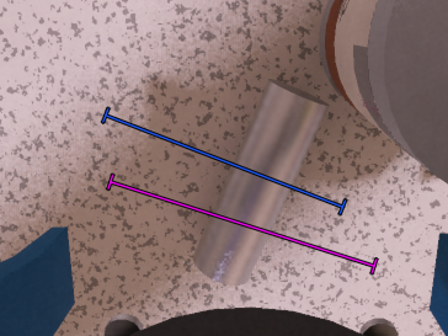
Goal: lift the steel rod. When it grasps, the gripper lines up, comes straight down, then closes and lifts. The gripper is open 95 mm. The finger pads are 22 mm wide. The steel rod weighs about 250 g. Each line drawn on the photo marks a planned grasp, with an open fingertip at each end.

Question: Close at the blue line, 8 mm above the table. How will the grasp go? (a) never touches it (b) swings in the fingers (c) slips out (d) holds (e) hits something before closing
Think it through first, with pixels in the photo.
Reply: Open fingertips: (105, 115) and (342, 206)
Way in: clear.
The fingers overlap it by 16 mm from their tips.
Width at the pads: 22 mm
Once gripped, the pads press on it head-on.
Weight: about 250 g
Center of mass: (258, 183), 2 mm horizontally from the middle of where it's gripped
The pads can hold that.
Answer: d
